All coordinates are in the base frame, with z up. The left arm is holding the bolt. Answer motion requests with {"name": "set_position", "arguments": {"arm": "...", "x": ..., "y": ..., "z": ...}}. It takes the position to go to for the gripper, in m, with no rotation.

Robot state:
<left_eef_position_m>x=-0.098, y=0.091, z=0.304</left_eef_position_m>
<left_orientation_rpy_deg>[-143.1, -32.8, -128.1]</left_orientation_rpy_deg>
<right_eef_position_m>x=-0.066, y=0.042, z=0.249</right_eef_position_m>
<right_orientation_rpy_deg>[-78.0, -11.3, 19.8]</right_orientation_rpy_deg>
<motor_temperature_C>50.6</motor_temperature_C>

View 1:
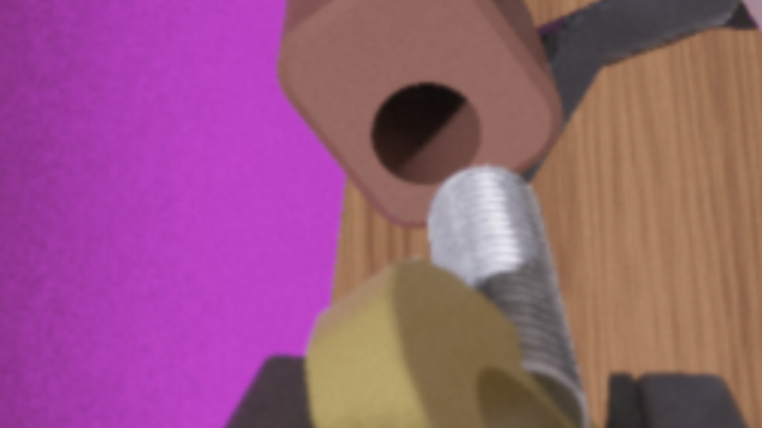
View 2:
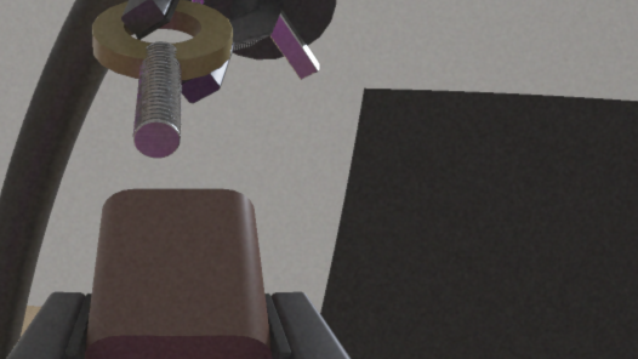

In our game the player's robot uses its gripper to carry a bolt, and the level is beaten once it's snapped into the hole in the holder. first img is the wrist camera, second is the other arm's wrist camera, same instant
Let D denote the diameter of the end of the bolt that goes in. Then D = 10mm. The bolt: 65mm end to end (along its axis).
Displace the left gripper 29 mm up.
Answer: {"name": "set_position", "arguments": {"arm": "left", "x": -0.098, "y": 0.091, "z": 0.333}}

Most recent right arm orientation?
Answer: [-78.0, -11.3, 19.8]
